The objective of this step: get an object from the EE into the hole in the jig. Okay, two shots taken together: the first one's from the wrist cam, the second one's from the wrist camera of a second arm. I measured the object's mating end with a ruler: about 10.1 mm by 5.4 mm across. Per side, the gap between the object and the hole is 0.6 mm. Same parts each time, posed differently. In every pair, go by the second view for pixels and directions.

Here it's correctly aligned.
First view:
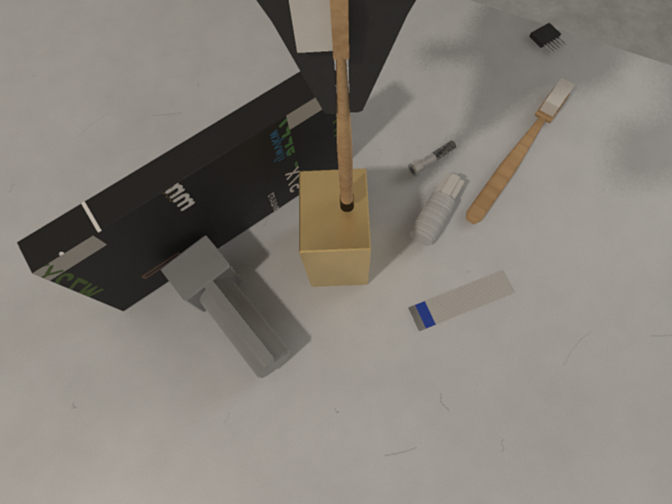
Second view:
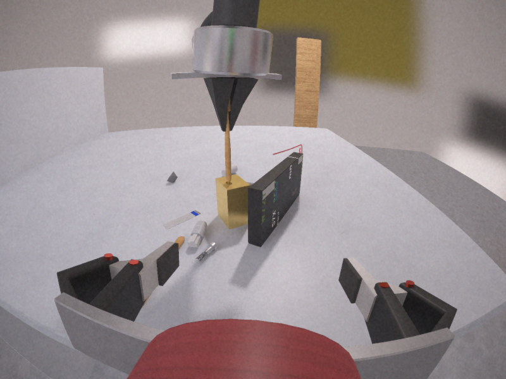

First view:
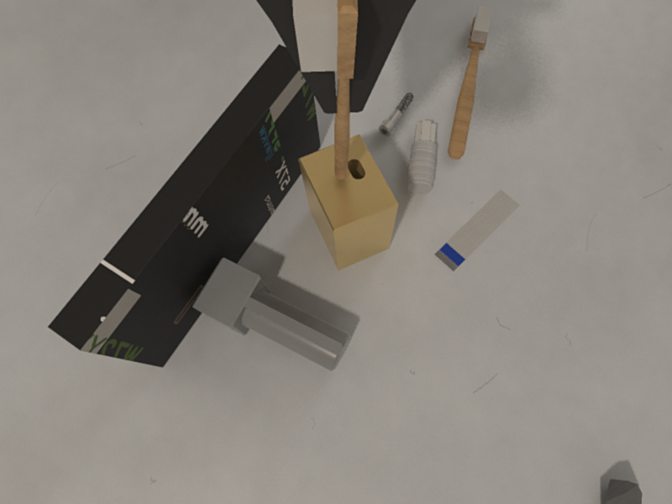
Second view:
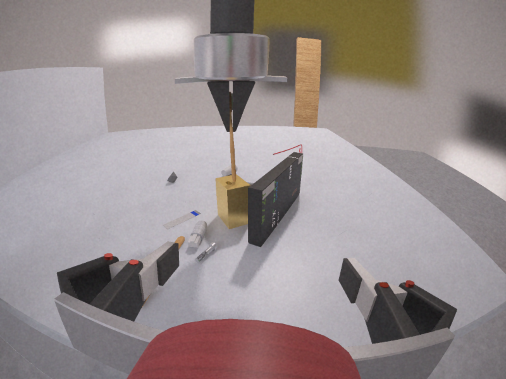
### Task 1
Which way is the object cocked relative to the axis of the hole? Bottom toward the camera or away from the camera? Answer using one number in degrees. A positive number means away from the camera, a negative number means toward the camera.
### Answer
-11.6
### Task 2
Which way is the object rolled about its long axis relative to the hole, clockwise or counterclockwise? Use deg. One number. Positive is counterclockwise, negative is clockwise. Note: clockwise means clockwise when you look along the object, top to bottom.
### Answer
-22.4
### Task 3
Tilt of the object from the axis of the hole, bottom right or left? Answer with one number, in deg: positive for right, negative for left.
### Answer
2.1
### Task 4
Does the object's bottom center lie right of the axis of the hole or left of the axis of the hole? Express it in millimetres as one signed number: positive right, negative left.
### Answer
7
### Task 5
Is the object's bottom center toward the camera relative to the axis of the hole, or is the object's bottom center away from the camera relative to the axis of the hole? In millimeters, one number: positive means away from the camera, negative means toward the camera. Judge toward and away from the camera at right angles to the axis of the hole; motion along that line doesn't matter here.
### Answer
2
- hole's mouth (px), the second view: [228, 183]
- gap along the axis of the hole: 1 mm

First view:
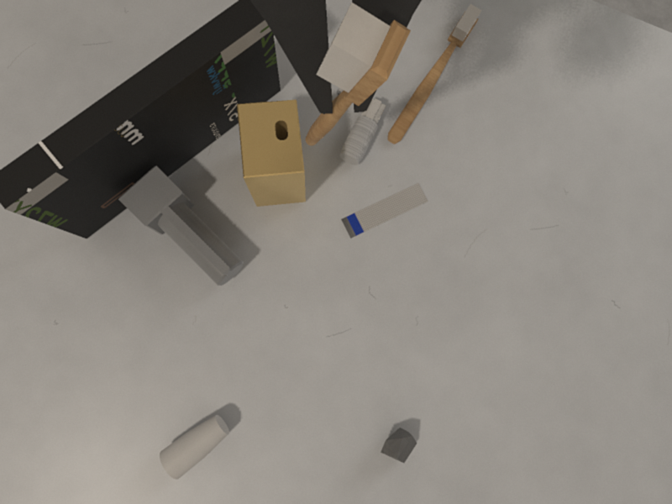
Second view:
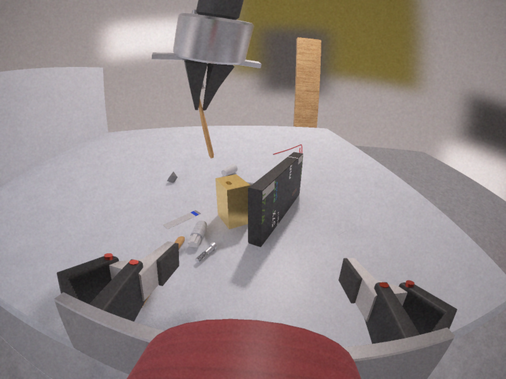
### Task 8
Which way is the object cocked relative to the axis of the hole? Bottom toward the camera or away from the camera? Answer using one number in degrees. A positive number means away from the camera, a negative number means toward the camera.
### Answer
-12.9
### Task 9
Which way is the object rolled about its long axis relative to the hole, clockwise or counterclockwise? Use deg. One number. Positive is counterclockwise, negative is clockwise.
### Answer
-30.7
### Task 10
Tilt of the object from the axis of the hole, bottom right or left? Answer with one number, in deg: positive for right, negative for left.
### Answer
11.1
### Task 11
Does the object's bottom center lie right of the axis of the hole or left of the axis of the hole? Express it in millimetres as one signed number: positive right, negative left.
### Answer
-20
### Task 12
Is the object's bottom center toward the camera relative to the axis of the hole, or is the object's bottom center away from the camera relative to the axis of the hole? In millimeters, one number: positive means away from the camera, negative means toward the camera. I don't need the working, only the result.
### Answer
12
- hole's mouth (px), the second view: [228, 183]
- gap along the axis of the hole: 31 mm
